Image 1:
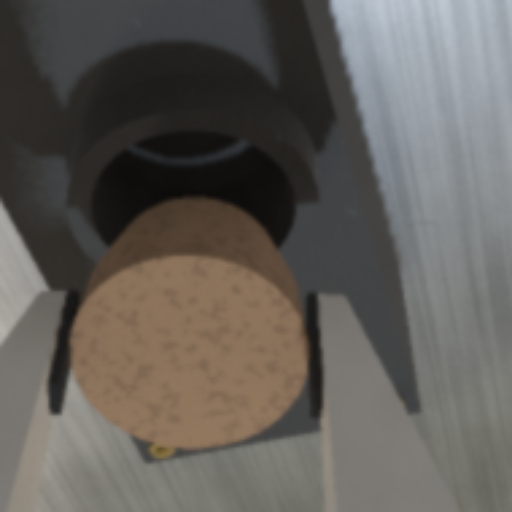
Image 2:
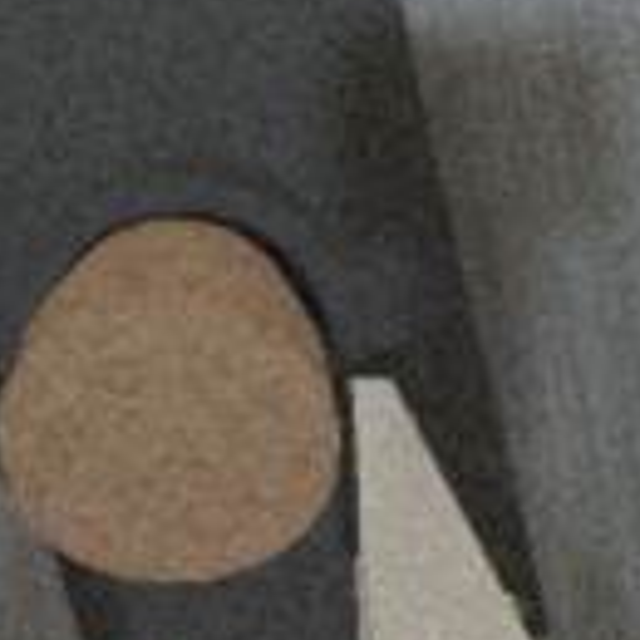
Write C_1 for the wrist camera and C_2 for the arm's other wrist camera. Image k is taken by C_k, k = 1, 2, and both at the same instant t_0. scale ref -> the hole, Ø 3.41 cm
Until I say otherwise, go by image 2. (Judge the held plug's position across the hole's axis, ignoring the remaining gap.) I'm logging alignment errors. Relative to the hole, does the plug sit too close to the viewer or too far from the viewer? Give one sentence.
It sits too close to the viewer.
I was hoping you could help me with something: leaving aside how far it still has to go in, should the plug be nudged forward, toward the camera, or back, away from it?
back
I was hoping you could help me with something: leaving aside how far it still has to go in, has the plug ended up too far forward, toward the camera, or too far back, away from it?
forward
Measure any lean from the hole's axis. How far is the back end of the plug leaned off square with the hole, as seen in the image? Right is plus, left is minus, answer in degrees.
4.0°
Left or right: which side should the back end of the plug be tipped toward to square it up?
Left
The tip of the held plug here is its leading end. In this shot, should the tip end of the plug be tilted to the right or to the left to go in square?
It should be tilted to the right.
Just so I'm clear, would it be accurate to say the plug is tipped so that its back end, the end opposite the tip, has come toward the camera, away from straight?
No
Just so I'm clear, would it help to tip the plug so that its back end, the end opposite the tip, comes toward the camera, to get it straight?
Yes
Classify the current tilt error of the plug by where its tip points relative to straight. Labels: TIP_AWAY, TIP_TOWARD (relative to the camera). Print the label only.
TIP_TOWARD
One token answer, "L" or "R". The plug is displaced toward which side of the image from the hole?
L
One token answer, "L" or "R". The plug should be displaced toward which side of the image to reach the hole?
R
